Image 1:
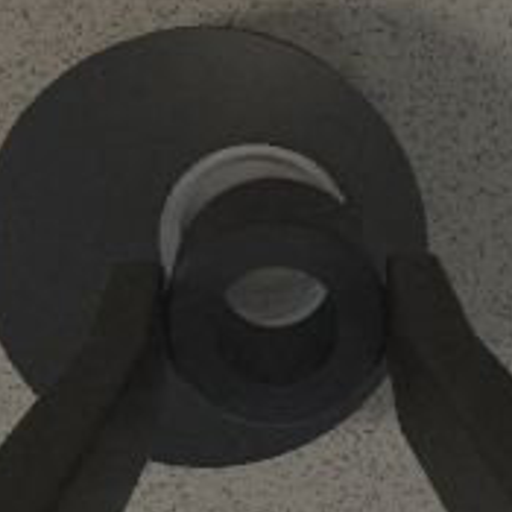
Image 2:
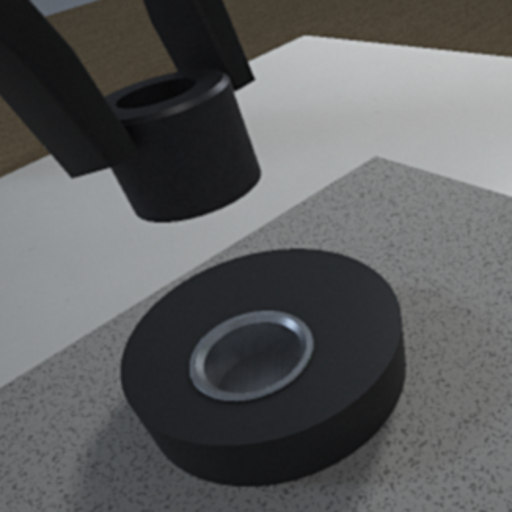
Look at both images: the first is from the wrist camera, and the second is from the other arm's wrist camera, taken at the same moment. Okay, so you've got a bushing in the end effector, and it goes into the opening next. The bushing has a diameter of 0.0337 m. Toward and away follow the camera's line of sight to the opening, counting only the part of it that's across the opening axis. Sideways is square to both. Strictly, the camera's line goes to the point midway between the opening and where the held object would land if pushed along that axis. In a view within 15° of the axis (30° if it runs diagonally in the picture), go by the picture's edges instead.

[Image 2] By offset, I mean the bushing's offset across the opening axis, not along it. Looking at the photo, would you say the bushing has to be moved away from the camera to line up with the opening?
Yes

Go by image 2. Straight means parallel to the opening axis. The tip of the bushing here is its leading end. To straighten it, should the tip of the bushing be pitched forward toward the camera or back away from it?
The tip should be pitched back away from the camera.

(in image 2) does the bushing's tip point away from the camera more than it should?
no

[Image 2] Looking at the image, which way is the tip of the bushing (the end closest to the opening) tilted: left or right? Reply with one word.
right

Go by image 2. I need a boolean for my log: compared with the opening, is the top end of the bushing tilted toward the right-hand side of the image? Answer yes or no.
no

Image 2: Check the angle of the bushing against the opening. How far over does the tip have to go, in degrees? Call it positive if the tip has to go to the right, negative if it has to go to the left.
-3°

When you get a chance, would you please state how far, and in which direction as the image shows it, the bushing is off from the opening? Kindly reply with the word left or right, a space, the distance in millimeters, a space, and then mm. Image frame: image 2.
right 2.5 mm

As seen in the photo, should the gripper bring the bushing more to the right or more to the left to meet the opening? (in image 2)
It should bring it more to the left.

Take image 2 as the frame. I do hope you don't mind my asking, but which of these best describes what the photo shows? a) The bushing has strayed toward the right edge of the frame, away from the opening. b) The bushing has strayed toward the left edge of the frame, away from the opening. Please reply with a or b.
a
